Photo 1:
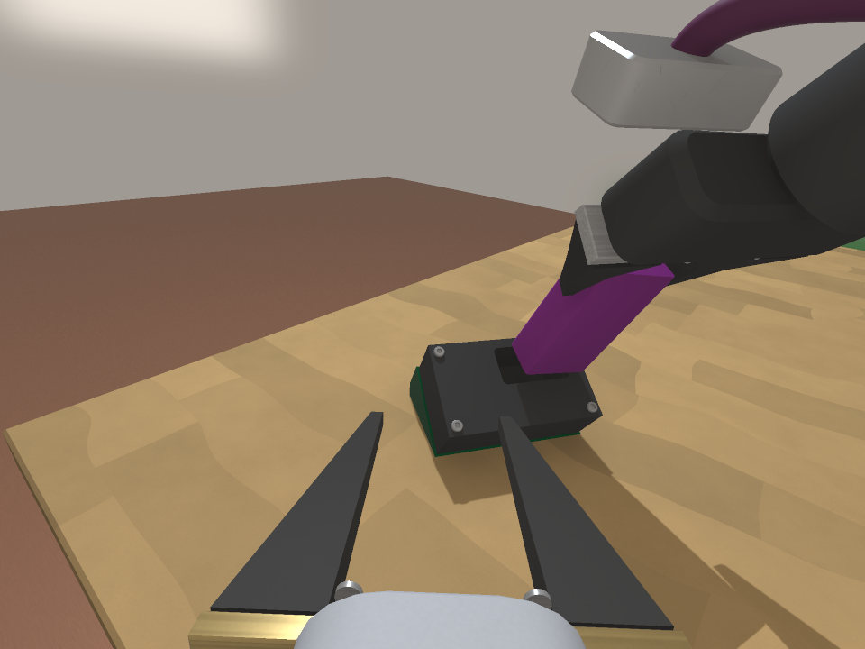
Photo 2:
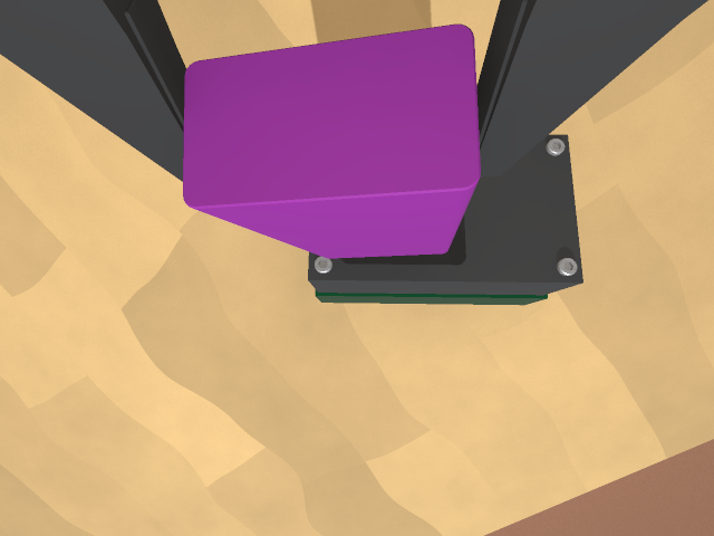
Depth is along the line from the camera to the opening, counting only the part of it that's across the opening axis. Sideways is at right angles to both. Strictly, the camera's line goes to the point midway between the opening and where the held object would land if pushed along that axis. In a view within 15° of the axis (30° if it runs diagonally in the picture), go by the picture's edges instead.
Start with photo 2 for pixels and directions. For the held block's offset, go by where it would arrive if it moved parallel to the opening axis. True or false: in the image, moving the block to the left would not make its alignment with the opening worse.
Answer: False

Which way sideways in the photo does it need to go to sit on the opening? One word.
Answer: right

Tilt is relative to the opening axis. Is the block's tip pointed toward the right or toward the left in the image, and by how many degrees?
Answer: Toward the right, 7°

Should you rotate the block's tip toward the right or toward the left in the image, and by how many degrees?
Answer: Toward the left, 7°

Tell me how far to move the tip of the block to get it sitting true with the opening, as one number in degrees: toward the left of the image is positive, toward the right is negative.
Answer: 7°

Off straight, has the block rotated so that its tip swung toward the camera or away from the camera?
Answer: Away from the camera

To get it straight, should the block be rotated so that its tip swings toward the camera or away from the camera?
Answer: Toward the camera

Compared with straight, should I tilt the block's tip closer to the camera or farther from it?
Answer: Closer to the camera.
